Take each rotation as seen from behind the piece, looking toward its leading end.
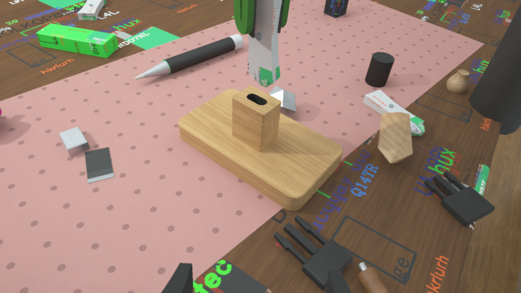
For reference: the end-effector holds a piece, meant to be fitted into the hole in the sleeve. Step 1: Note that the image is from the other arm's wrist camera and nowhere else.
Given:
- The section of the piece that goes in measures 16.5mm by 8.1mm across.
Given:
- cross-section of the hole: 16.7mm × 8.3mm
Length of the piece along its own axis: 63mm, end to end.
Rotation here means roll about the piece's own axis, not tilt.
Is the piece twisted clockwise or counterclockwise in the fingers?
Counterclockwise
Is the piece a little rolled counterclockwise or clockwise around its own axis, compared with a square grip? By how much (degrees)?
29° counterclockwise
